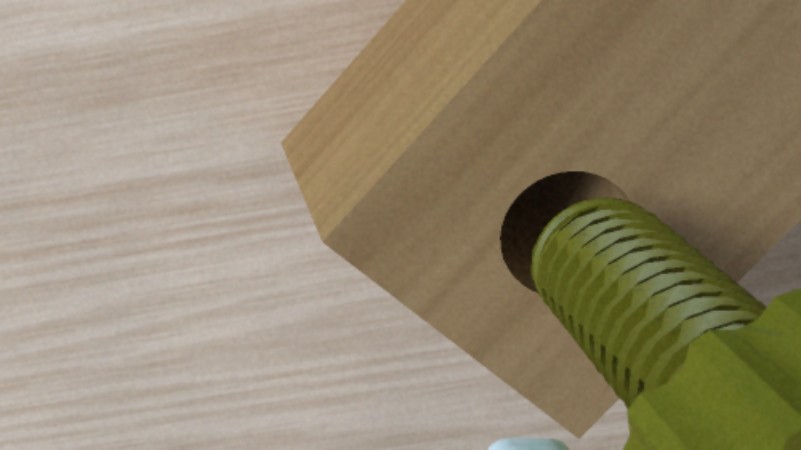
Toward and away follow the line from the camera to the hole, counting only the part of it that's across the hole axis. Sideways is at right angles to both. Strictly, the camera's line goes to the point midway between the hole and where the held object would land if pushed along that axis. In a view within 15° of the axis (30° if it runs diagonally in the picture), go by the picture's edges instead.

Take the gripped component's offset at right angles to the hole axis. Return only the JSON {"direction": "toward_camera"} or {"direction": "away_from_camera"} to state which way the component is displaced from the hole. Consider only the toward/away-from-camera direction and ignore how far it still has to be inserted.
{"direction": "toward_camera"}
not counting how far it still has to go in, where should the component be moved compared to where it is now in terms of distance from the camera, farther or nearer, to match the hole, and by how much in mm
farther, 0.7 mm
